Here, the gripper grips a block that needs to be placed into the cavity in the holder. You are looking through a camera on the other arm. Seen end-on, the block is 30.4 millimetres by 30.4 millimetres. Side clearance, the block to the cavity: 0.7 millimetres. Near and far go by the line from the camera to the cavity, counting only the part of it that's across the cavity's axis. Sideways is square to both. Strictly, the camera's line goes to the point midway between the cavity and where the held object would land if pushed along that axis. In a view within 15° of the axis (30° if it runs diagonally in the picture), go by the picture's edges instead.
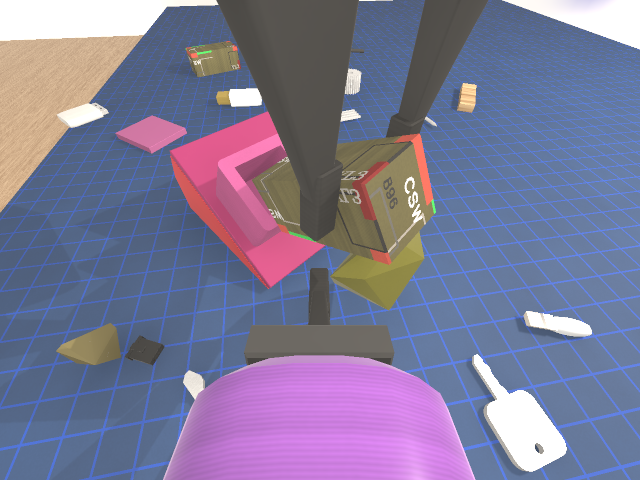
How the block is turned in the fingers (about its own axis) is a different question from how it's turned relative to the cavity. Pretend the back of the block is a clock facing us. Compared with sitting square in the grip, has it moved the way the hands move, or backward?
It has moved backward, 6.6°.
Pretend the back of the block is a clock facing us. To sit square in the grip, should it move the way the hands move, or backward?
It should move the way the hands move, 6.6°.
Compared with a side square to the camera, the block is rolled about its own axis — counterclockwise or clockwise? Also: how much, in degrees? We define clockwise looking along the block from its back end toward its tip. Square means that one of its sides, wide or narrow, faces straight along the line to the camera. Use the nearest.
Counterclockwise, 35.8°
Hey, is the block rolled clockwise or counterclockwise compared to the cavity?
Counterclockwise
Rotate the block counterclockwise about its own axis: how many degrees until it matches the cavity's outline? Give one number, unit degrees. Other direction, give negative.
-5.4
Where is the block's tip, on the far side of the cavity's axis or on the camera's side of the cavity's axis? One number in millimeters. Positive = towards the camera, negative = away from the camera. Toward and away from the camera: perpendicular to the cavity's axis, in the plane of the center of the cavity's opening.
9.0
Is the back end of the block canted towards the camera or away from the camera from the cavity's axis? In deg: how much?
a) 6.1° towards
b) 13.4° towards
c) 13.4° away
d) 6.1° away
b
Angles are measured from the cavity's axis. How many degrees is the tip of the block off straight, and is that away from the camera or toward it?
13.4°, away from the camera
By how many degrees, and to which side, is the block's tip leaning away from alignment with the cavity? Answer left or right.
27.0 degrees, left
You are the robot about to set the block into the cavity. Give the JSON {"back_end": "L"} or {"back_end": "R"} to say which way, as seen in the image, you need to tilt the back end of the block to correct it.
{"back_end": "L"}
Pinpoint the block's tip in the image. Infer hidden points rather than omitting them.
(289, 190)
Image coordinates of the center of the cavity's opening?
(275, 178)
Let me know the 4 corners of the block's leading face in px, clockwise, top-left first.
(252, 180), (297, 150), (318, 199), (281, 229)
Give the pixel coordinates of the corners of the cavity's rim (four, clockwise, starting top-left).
(234, 167), (280, 145), (312, 189), (269, 215)
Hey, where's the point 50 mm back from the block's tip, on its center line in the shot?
(361, 196)
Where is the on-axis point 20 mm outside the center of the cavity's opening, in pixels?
(284, 160)
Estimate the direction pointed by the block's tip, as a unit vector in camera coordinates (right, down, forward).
[-0.63, -0.19, 0.76]
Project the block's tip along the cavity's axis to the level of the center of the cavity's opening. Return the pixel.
(282, 200)
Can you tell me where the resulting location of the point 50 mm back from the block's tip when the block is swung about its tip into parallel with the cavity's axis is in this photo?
(328, 132)
